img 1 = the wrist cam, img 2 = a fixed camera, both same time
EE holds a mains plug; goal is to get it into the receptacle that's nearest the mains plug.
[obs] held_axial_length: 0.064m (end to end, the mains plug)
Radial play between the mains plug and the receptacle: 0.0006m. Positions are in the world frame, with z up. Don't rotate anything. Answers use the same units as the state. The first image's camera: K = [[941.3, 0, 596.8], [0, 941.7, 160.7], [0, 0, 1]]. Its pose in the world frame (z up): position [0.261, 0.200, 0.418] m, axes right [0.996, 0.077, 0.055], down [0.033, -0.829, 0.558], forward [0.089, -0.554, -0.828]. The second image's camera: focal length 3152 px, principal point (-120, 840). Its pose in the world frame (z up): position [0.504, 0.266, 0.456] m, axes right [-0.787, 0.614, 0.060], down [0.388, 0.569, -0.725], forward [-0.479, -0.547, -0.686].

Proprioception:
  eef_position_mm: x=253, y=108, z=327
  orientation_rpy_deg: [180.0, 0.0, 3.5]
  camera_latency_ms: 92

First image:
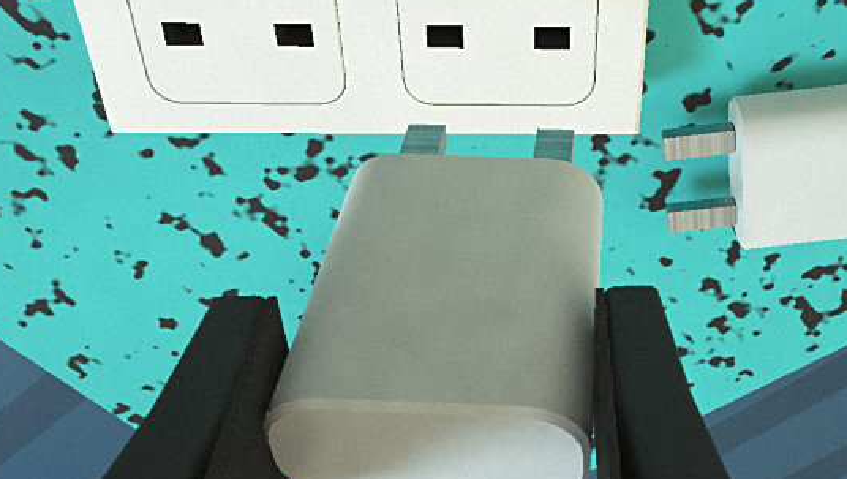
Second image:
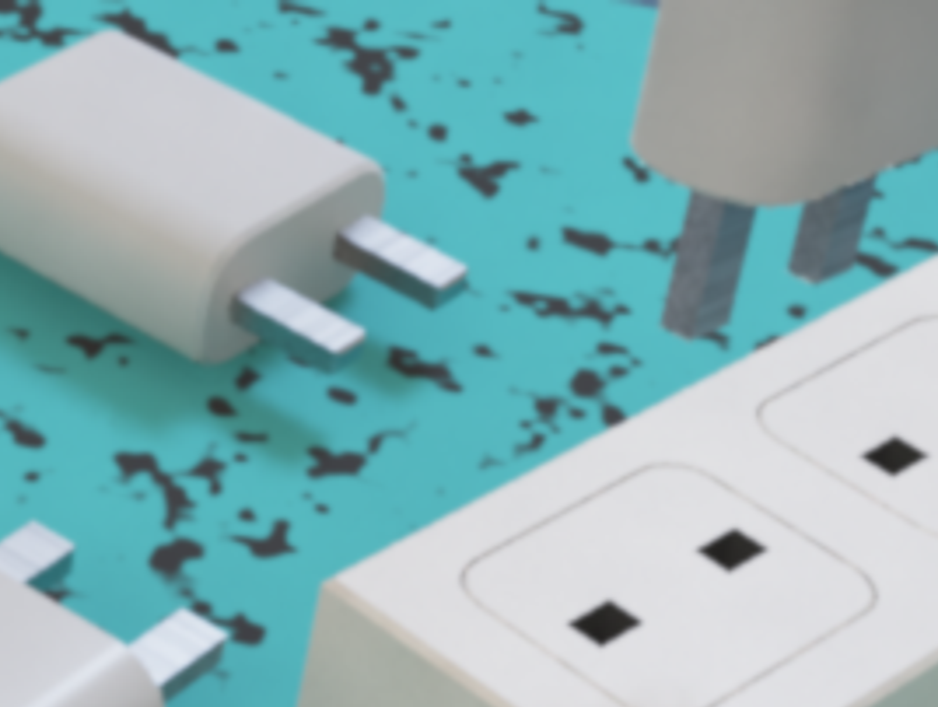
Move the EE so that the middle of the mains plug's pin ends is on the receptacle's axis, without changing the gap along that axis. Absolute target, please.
x=253, y=108, z=327
